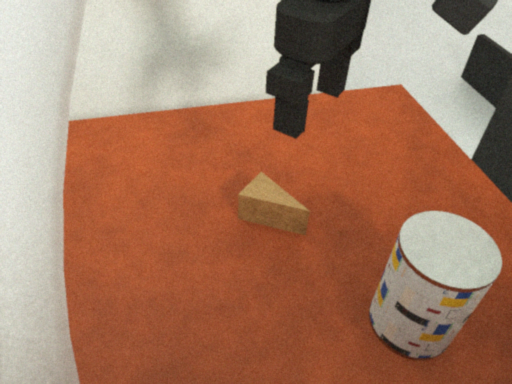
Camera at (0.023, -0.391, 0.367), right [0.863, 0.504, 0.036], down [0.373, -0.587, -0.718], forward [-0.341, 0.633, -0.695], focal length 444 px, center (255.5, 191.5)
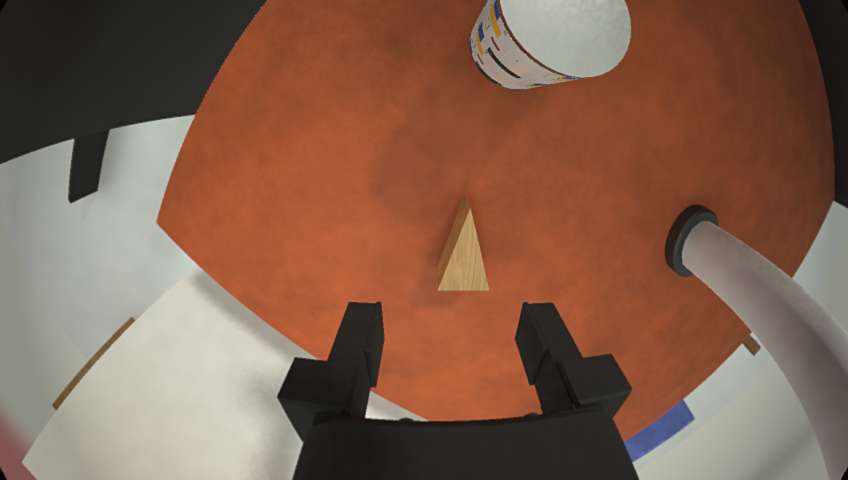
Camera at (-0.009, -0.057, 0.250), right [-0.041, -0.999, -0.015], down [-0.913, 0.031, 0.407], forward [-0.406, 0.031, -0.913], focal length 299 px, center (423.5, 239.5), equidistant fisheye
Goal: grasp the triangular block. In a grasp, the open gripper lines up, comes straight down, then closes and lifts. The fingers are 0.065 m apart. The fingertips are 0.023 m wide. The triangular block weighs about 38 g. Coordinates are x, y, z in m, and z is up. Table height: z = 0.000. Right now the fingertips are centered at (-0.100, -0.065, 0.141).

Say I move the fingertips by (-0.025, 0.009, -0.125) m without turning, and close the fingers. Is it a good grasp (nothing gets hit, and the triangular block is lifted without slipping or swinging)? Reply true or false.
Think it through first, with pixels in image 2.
Open fingertips: (394, 251) and (468, 252)
Their height above the table: 0.015 m
Way in: a finger hits the triangular block at (485, 275).
Answer: false

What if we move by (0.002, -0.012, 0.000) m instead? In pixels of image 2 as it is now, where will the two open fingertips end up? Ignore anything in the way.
(408, 317) and (542, 315)

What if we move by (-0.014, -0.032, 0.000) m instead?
(450, 341) and (570, 335)

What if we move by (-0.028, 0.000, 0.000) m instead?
(389, 360) and (510, 360)

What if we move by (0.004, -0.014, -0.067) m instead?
(417, 250) and (513, 251)
